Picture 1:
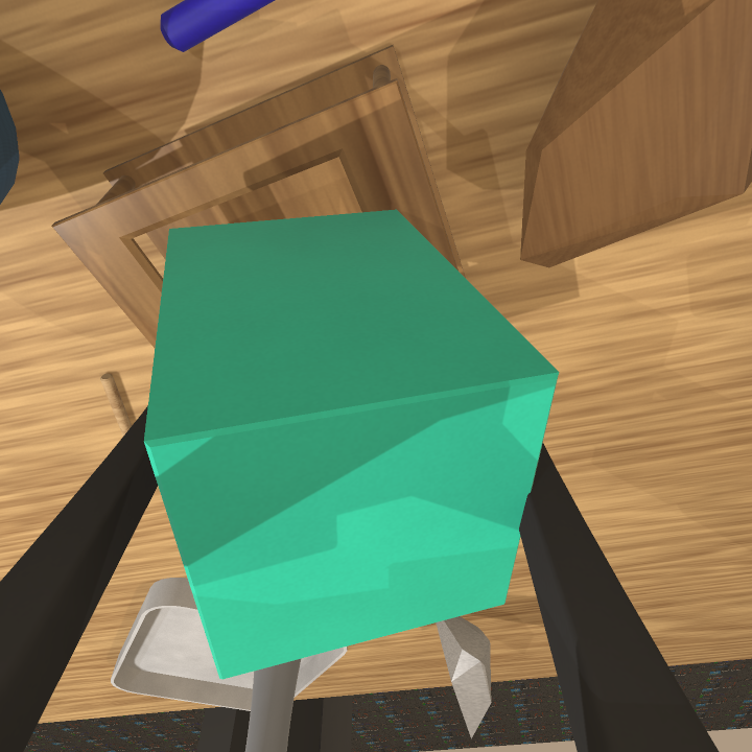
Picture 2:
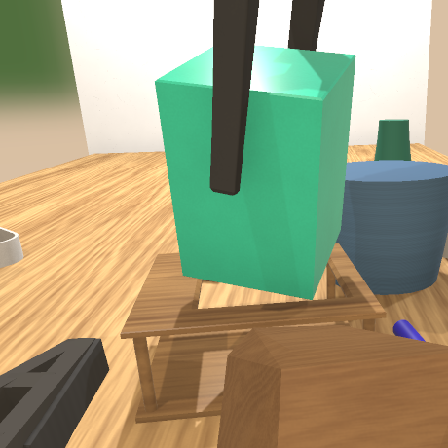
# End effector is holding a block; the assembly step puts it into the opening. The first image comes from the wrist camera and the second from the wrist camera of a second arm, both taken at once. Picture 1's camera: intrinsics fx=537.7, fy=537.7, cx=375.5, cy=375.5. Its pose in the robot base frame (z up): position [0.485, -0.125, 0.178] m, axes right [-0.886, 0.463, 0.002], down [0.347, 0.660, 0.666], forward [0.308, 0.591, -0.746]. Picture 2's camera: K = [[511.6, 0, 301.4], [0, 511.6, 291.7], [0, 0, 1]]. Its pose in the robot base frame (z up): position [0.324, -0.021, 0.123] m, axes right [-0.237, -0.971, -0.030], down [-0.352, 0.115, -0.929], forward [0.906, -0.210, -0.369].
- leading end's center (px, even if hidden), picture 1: (297, 318)
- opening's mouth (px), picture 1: (284, 296)
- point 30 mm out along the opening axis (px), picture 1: (269, 360)
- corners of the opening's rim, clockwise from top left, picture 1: (129, 241), (338, 158), (416, 344), (245, 395)
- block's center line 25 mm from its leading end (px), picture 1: (312, 365)
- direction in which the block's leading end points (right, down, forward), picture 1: [-0.27, -0.54, 0.80]
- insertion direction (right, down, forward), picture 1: [0.00, -0.67, 0.75]
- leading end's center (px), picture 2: (267, 252)
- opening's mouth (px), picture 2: (268, 276)
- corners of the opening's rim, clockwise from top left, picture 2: (204, 260), (323, 252), (347, 295), (196, 307)
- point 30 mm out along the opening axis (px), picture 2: (264, 214)
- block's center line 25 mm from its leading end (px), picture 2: (266, 203)
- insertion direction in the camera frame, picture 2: [0.03, 0.93, 0.37]
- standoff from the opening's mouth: 13.7 mm
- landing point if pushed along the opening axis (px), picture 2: (268, 280)
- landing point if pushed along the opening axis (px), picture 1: (301, 291)
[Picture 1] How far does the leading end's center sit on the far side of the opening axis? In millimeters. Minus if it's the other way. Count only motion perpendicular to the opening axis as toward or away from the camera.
-3.4
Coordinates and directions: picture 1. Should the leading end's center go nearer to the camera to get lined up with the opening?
no
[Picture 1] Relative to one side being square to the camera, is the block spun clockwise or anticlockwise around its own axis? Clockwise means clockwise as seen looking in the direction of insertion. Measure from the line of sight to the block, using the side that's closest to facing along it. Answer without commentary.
clockwise
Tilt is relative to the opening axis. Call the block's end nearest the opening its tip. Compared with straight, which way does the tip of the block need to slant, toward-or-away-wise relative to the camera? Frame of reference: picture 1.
Toward the camera
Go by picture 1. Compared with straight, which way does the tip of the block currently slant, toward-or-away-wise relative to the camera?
Away from the camera
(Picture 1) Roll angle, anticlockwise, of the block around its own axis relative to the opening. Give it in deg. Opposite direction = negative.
-22
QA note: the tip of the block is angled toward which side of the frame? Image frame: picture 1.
Left
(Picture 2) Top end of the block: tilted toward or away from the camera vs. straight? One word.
toward
